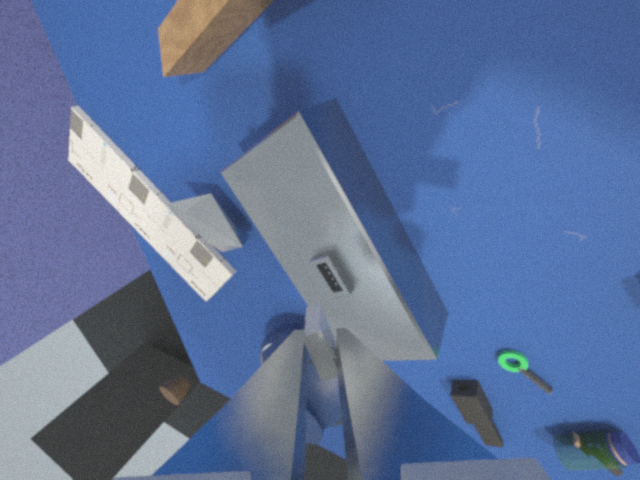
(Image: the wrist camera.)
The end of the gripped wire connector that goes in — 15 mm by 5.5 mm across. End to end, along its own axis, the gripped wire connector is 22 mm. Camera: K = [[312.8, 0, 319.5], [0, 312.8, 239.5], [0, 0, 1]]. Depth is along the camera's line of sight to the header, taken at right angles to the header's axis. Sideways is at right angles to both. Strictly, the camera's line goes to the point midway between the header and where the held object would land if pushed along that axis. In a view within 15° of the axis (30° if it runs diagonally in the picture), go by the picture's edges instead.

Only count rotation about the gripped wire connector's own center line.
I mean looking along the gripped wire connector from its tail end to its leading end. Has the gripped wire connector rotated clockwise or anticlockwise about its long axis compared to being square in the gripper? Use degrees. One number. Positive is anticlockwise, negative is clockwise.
19
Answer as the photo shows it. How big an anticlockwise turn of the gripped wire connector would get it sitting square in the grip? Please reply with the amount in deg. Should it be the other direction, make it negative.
-19
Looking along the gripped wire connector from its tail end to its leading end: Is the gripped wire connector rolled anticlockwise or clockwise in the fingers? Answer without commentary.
anticlockwise
